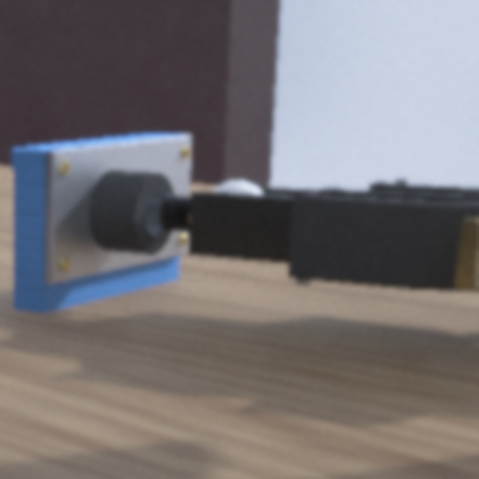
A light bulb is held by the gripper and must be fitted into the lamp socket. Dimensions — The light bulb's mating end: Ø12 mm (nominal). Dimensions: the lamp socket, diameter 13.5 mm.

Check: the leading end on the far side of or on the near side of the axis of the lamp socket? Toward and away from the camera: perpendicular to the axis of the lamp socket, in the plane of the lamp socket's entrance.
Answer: far side
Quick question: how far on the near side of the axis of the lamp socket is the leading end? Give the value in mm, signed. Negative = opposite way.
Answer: -4.2
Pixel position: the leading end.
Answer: (166, 212)
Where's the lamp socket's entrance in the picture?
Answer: (155, 213)
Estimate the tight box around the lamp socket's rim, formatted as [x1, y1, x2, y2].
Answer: [145, 192, 166, 234]
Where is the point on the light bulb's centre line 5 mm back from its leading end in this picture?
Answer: (179, 213)
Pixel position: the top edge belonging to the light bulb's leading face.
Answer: (168, 194)
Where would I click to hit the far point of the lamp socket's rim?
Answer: (166, 214)
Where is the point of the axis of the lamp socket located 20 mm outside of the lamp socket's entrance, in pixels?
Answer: (208, 217)
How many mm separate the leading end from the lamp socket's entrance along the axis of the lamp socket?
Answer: 1.7 mm
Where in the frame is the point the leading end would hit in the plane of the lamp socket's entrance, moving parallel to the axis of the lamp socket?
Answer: (162, 212)
